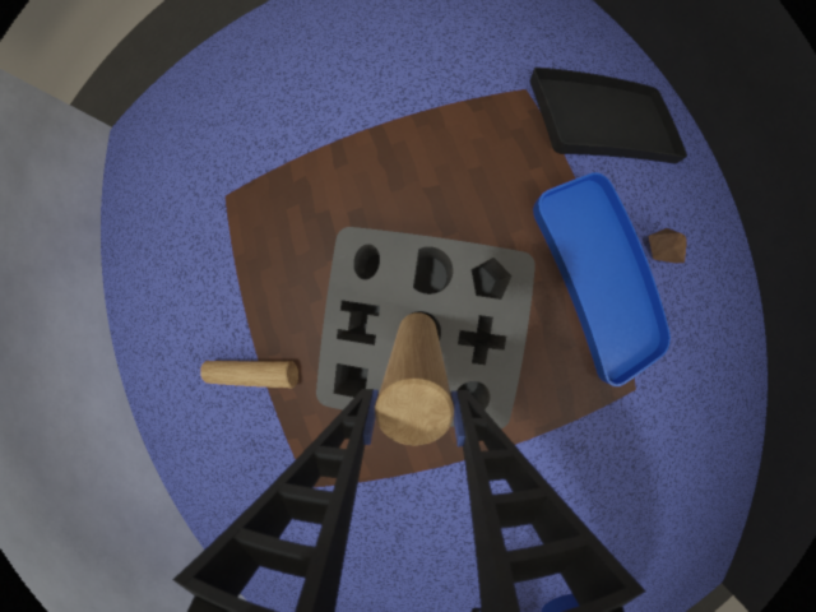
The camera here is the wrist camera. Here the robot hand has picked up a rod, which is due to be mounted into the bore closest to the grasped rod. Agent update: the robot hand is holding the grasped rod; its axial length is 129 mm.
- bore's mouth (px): (420, 332)
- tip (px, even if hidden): (417, 330)
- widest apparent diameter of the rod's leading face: 34 px
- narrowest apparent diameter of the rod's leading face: 32 px
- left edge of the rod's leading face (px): (400, 330)
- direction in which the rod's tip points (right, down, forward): [0.05, -0.12, 0.99]
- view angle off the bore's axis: 6°
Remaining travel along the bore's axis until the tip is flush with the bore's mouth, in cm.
Can't tell exactly when looking along the axis: roughly 0.00 to 1.90 cm. A look from the side would help.
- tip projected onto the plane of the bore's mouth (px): (417, 330)
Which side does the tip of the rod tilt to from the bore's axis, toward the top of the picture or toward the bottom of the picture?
up
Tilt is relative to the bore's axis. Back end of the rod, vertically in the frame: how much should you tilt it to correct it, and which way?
9°, up
